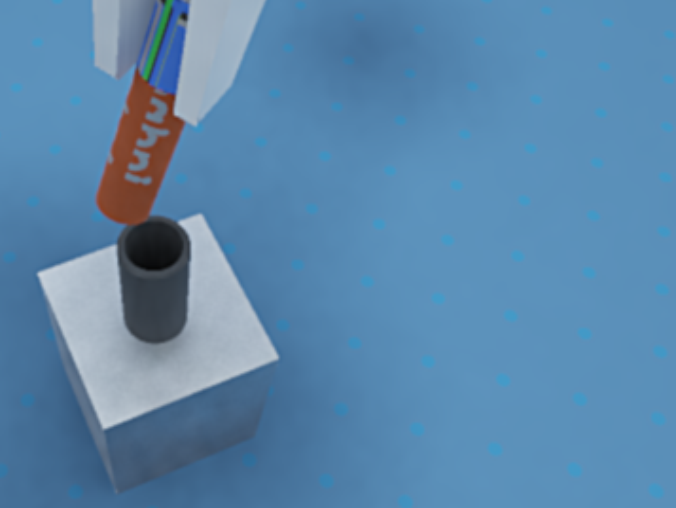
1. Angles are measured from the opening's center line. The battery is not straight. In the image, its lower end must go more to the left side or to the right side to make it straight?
right
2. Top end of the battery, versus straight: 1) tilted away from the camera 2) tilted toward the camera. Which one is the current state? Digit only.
1
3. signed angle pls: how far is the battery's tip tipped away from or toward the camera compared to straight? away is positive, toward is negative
-10.0°
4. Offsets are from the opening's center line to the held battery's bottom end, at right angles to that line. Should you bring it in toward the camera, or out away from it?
In toward the camera
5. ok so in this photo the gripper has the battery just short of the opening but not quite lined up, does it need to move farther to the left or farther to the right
farther to the right
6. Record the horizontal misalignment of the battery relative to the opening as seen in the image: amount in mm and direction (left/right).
6 mm left
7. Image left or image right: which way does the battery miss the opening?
Image left
